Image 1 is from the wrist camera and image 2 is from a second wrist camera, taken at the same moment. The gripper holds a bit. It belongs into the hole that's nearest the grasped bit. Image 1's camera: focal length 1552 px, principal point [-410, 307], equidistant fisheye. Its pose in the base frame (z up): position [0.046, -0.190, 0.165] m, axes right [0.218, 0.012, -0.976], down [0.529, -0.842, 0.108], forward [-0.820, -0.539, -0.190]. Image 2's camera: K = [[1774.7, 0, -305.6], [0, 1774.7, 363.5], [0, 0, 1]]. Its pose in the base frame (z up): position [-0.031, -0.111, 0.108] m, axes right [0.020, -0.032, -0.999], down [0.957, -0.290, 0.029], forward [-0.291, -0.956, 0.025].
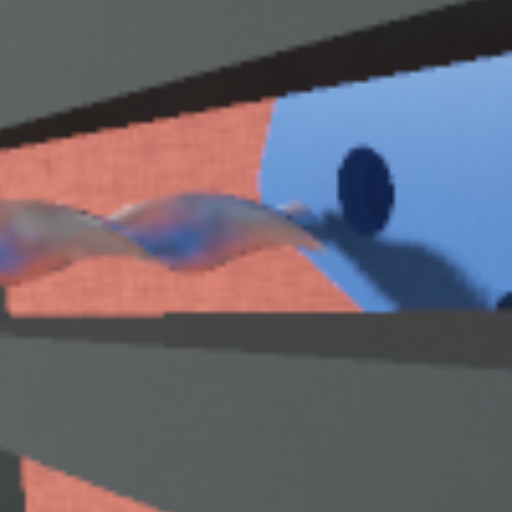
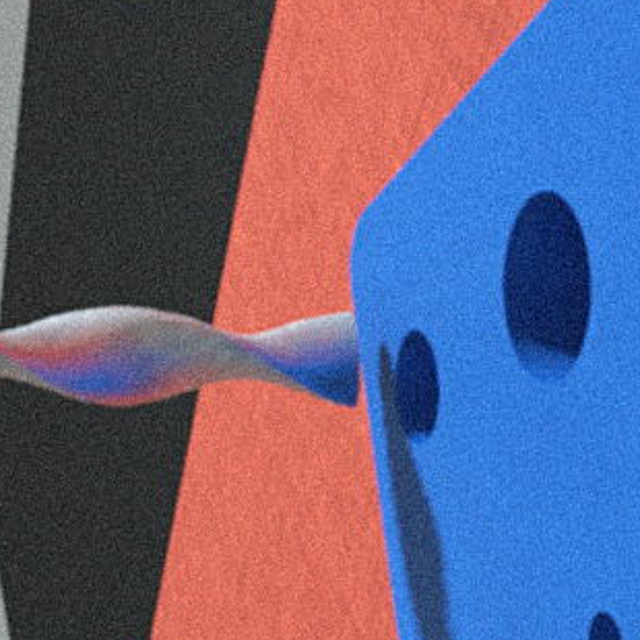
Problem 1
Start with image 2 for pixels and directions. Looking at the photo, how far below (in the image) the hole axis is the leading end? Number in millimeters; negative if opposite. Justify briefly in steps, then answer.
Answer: Leading end at [351, 360], hole at [416, 387]
Gap along the axis ≈ 2.8 mm
Pushed straight in, it lands at [381, 359]
Its miss has a component of 29.4 px up in the image
Scale that way ≈ 10.97 px/mm
Offset = 29.4 / 10.97 = 2.7 mm
Answer: -2.7

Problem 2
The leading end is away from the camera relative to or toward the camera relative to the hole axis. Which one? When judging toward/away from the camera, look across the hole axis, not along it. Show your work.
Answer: Image 2: leading end at [351, 360], hole at [416, 387]
Image 1: leading end at [308, 227], hole at [364, 191]
Let g be the gap along the axis, d the offset away from image 2's camera, and s the offset downward in image 2
s ≈ -2.7 mm
In image 2 it looks 5.5 mm out along the axis: 0.94 g + 0.35 d = 5.5
In image 1 it looks 3.6 mm across the axis (down is positive): 0.67 d + 0.74 s = 3.6
Solving: g = 2.7 mm, d = 8.4 mm
Answer: Away

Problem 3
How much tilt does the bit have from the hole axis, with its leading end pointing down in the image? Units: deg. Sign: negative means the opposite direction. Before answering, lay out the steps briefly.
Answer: Leading end at [351, 360]
30 mm back along its center line: [30, 354]
If it were straight, that would be at [29, 369]
The difference has a component of 14.3 px up in the image
At about 10.66 px/mm, that's 14.3 / 10.66 = 1.3 mm
Its rear end leans asin(1.3 / 30) = 2° that way, so its leading end points down in the image
Answer: 2

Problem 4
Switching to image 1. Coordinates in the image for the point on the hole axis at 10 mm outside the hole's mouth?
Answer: [297, 197]

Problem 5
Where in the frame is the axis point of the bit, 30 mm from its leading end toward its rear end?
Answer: [90, 238]

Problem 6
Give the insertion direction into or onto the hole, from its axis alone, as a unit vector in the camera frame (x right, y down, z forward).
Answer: [0.98, -0.11, 0.19]

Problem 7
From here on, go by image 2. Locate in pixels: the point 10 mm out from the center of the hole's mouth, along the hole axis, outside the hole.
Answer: [303, 390]

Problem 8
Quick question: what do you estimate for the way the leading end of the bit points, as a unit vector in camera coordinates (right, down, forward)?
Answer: [1.00, 0.02, -0.01]

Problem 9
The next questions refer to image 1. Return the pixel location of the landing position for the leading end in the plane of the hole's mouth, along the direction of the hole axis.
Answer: [326, 225]

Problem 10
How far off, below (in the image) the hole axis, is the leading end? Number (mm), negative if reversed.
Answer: 3.5

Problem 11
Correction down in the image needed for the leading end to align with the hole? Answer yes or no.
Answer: No

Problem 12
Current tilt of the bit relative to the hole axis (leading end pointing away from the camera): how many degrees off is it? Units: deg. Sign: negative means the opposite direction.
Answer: -1

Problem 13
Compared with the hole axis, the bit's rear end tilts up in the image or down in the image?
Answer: Up

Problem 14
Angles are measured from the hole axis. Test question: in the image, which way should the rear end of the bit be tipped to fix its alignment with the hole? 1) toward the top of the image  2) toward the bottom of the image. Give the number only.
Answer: 2
